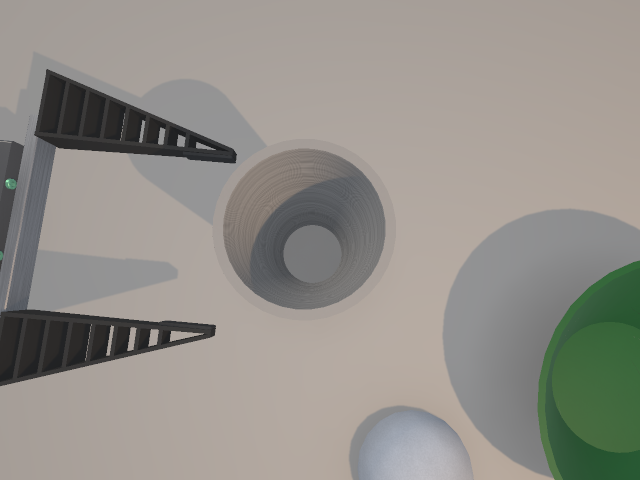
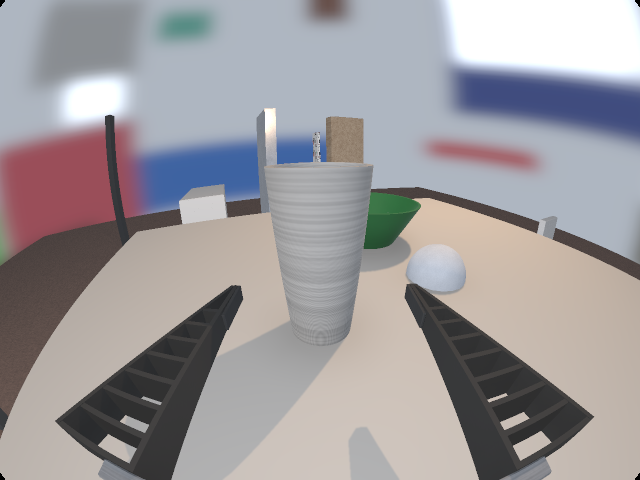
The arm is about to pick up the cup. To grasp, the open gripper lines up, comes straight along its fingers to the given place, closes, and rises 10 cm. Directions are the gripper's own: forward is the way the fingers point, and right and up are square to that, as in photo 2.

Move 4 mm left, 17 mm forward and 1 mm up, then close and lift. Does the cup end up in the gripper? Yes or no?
No

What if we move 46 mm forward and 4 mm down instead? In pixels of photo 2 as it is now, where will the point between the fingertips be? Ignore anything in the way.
(323, 260)

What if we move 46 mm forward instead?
(323, 254)

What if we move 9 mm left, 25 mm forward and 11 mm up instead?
(306, 252)

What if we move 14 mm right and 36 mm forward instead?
(346, 261)

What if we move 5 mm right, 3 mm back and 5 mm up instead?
(335, 288)

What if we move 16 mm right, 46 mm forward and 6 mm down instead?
(347, 262)

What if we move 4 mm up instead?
(323, 285)

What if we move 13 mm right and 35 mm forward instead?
(345, 261)
